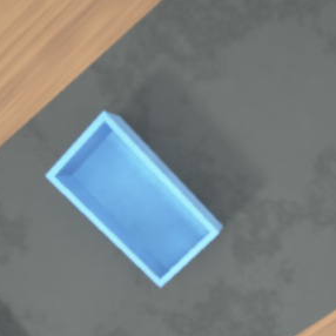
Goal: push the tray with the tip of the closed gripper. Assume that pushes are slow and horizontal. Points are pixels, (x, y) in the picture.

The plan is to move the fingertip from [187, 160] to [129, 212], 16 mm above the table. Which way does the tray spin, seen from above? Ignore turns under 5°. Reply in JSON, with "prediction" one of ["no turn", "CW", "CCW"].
{"prediction": "no turn"}
